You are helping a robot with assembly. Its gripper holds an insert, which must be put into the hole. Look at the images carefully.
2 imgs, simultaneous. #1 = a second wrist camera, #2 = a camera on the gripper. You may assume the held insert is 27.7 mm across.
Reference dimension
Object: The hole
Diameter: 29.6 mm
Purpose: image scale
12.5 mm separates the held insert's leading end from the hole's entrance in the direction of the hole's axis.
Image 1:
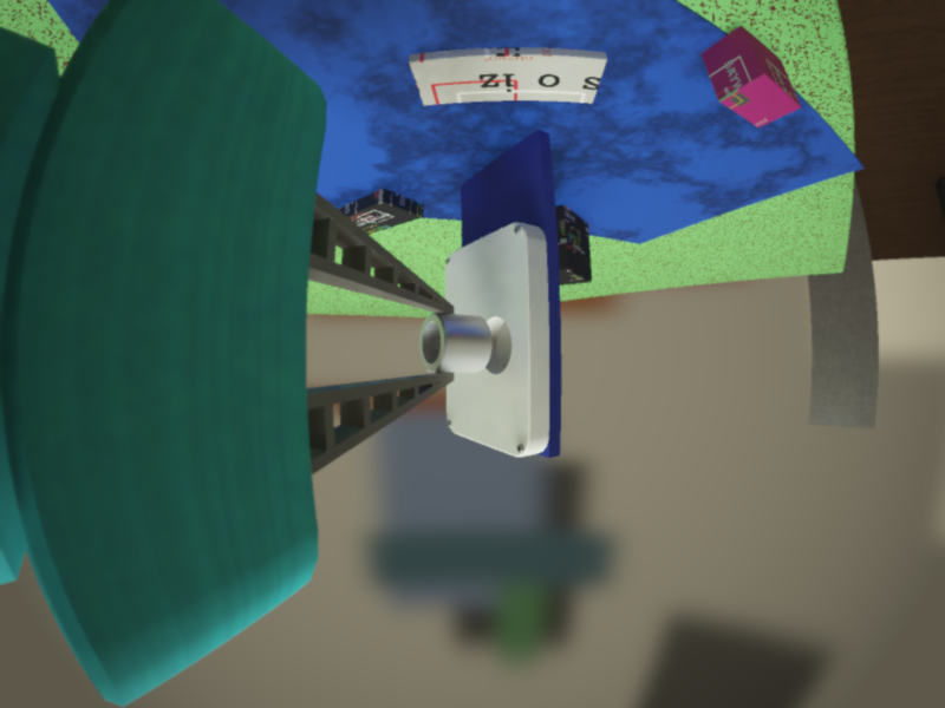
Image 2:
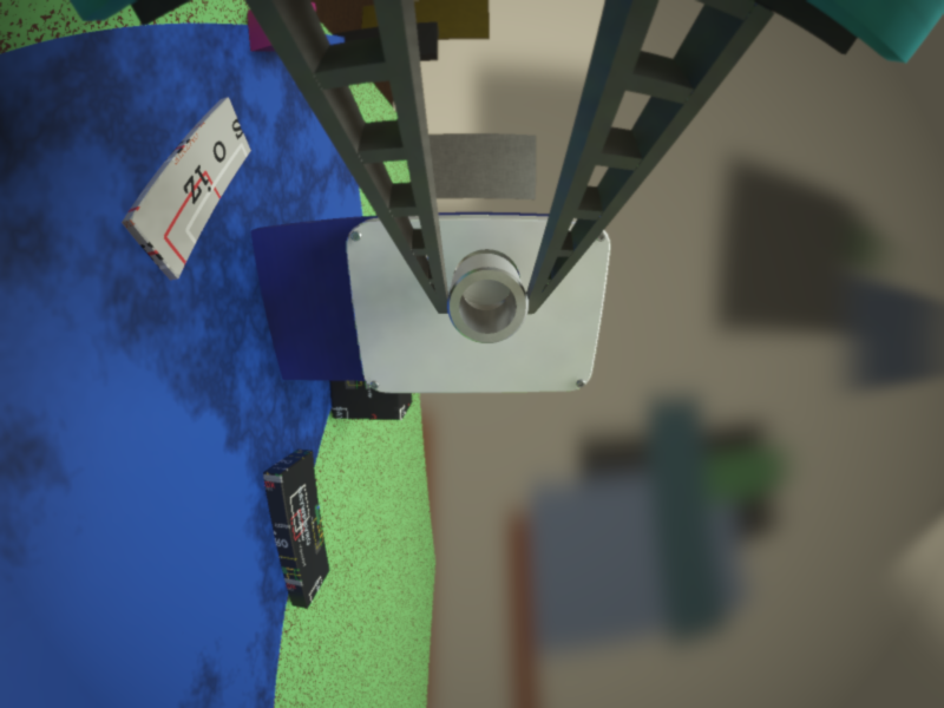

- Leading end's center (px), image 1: (475, 343)
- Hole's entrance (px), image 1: (494, 345)
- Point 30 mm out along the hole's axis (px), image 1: (441, 345)
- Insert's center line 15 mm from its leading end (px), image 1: (449, 343)
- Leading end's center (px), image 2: (485, 287)
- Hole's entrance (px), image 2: (486, 282)
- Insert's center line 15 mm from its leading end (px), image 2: (487, 298)
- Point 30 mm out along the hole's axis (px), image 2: (490, 307)
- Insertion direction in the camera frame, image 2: [-0.01, -0.48, 0.88]
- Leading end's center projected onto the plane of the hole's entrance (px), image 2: (484, 278)
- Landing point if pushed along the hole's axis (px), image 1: (496, 343)
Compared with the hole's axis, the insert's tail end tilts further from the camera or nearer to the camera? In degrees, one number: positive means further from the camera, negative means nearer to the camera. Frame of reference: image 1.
-2
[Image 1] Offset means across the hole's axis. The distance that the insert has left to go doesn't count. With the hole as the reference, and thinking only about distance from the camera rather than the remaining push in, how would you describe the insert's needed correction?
Further from the camera
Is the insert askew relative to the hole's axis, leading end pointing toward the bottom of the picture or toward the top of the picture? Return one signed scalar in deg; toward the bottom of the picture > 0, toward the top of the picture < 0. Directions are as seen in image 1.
1
